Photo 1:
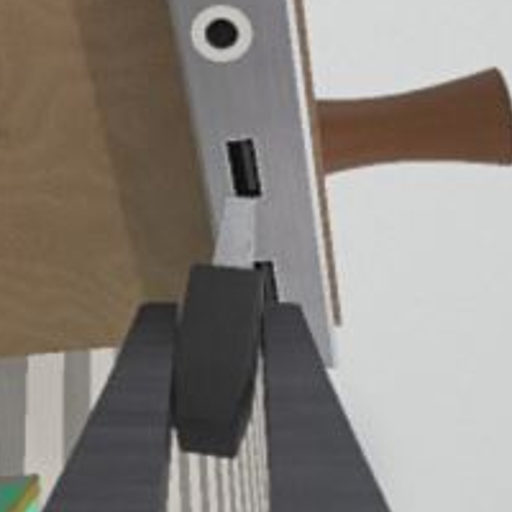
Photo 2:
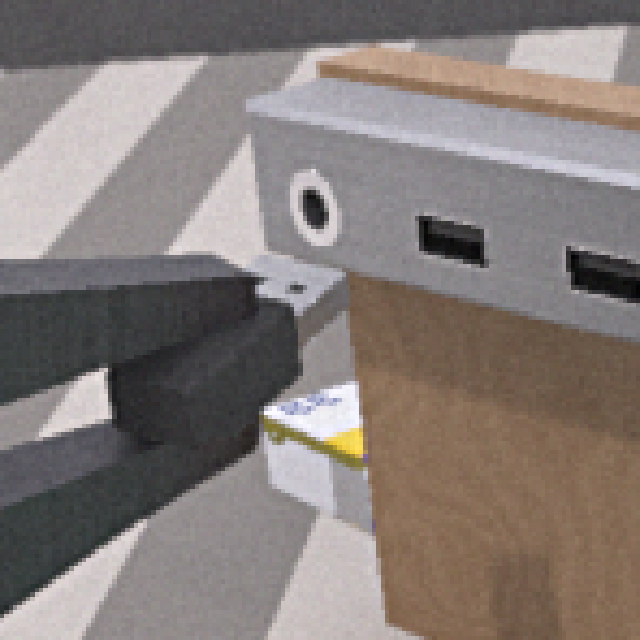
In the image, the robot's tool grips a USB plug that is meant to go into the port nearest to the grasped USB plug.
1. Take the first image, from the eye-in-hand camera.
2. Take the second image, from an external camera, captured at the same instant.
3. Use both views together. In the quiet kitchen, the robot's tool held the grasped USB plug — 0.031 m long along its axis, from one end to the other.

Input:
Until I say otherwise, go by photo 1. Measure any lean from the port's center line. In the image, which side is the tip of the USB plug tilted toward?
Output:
Right

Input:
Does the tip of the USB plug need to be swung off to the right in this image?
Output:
No.

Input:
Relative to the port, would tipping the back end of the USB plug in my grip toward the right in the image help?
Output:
Yes

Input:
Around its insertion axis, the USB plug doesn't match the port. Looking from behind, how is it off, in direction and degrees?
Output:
Clockwise by 8°

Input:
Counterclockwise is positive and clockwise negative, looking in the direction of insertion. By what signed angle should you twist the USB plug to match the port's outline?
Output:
+8°

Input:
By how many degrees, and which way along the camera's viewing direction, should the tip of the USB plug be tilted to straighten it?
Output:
18° away from the camera

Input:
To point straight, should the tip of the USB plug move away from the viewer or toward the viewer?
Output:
away

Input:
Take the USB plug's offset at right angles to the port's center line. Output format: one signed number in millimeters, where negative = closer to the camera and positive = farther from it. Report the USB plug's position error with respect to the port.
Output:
-3.6
